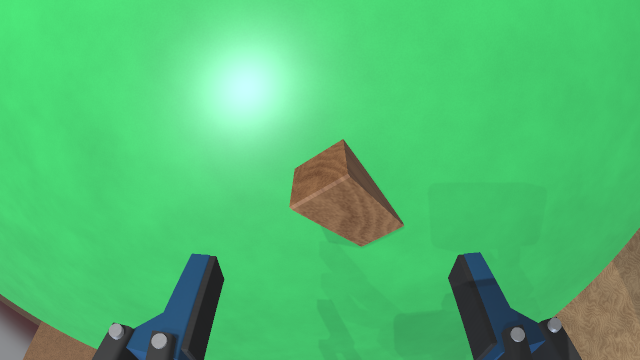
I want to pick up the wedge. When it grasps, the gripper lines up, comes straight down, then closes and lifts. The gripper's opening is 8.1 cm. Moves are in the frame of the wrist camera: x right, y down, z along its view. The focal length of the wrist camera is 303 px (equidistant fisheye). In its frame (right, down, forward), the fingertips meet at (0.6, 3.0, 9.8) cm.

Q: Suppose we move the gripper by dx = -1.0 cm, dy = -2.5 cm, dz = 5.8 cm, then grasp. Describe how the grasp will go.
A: It's held firmly, and lifts cleanly.

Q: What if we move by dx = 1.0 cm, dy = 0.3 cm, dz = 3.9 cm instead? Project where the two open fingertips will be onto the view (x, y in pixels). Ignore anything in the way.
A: (268, 251) and (438, 248)

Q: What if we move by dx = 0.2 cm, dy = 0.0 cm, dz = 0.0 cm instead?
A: (227, 267) and (458, 265)
